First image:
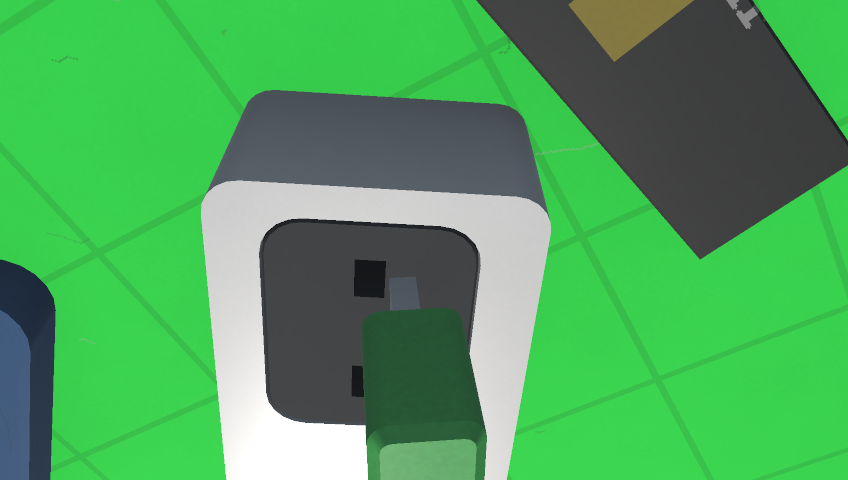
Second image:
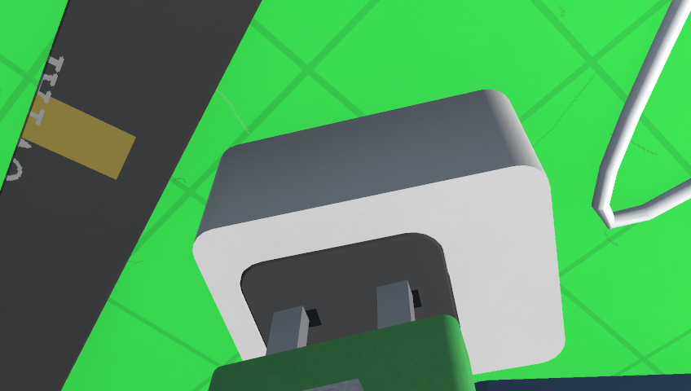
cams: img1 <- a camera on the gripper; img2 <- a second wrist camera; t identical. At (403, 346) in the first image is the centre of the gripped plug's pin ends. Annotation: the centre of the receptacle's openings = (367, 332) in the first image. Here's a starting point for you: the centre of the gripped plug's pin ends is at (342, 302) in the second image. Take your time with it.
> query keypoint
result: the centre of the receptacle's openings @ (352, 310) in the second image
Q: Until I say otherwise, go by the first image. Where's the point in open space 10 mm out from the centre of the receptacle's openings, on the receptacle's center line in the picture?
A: (363, 373)
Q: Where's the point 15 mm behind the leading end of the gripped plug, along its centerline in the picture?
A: (410, 412)
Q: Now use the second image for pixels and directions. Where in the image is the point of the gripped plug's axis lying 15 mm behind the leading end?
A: (340, 352)
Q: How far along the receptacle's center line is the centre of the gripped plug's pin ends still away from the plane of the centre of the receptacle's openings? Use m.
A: 0.004 m
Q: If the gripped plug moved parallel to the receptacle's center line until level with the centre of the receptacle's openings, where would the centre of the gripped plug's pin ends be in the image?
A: (342, 290)
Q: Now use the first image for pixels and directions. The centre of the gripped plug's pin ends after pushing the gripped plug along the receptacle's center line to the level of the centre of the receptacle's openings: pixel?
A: (404, 331)
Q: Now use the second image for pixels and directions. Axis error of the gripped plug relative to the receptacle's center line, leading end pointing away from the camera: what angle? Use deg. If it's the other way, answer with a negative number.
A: +5
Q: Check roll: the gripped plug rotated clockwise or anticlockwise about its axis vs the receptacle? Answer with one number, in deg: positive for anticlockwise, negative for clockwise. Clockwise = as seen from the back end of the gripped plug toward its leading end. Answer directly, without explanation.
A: +4
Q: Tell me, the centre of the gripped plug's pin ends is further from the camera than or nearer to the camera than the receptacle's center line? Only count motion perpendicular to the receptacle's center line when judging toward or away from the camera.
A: Nearer
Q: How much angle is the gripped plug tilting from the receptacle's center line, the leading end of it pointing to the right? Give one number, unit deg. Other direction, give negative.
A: +1
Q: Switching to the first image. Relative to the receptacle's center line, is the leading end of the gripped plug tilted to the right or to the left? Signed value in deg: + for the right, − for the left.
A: -5
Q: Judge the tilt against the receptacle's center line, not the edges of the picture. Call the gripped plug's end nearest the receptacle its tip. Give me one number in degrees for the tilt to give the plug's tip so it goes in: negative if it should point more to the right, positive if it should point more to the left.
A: -5°
